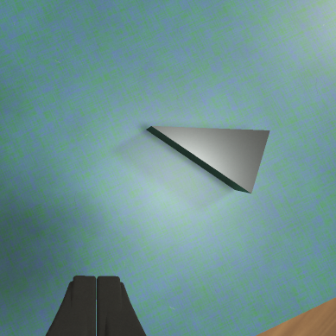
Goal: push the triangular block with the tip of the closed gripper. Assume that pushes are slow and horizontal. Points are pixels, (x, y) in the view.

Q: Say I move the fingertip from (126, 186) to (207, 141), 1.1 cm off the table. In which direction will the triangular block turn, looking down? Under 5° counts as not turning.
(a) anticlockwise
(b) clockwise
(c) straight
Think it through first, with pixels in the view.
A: In the view, it goes mostly right.
The center of mass is at (216, 150).
The push's line passes above the center of mass.
Pushing right, above the center of mass, turns it clockwise.
Answer: b
